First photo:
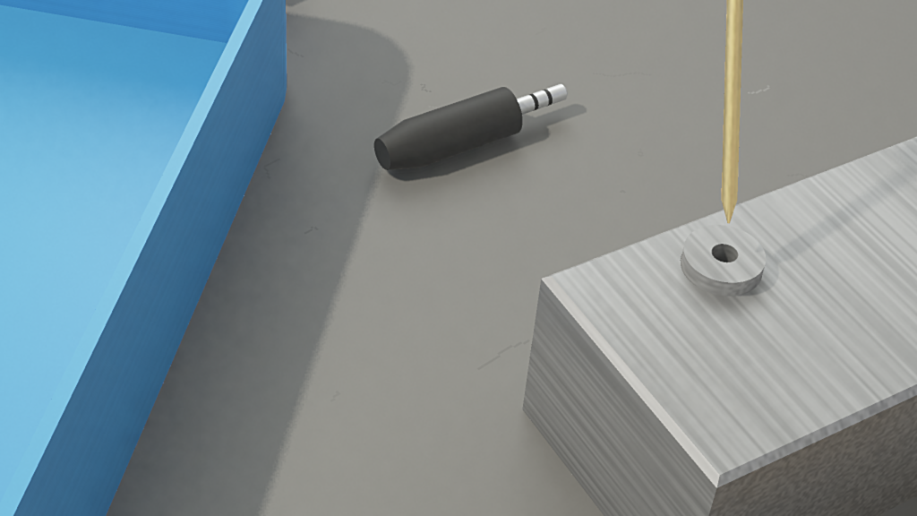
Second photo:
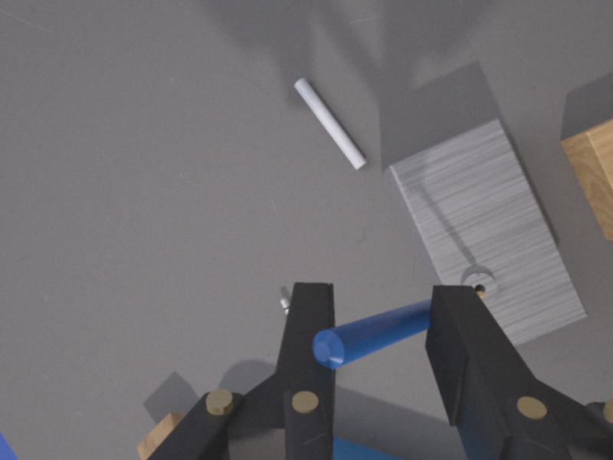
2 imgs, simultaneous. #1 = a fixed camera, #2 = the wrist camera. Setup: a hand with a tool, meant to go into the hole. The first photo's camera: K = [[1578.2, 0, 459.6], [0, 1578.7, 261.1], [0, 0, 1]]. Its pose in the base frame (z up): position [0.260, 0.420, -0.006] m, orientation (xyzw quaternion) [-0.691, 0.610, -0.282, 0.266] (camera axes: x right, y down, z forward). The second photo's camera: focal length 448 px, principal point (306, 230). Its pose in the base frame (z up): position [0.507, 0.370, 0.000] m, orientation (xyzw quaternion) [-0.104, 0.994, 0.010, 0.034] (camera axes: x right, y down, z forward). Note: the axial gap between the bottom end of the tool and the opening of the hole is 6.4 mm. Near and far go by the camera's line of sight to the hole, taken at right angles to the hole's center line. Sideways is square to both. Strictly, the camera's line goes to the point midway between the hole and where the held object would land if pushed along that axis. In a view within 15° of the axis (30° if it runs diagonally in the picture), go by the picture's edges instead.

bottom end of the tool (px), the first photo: (728, 223)
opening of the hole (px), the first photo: (724, 253)
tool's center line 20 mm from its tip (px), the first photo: (732, 97)
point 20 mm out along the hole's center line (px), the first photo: (748, 159)
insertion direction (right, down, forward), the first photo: [-0.06, 0.71, 0.70]
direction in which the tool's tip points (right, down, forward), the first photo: [0.00, 0.98, 0.18]
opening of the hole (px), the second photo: (479, 289)
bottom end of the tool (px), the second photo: (484, 293)
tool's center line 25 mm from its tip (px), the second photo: (461, 301)
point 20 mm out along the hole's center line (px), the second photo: (497, 298)
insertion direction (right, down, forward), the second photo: [0.07, -0.01, 1.00]
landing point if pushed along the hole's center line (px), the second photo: (479, 290)
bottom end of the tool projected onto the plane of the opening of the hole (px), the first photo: (721, 251)
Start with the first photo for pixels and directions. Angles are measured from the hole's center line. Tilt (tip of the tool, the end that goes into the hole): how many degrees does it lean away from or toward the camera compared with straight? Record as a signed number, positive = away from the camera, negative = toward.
-33°
